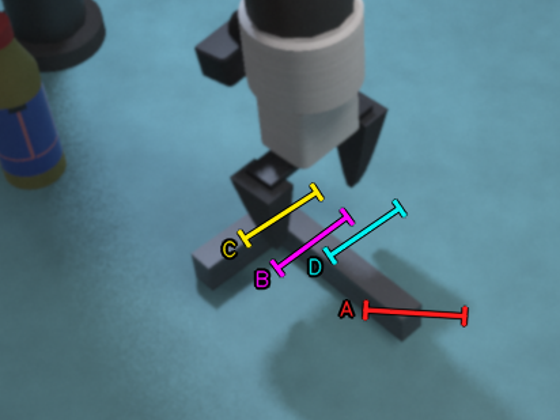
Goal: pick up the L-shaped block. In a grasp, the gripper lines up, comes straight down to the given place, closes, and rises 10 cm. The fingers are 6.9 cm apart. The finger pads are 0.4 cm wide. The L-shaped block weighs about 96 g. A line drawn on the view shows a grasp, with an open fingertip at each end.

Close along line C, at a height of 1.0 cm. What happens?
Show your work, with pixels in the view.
Open fingertips: (244, 238) and (316, 192)
Way in: a finger hits the L-shaped block at (237, 230).
Answer: A finger hits the L-shaped block on the way in.
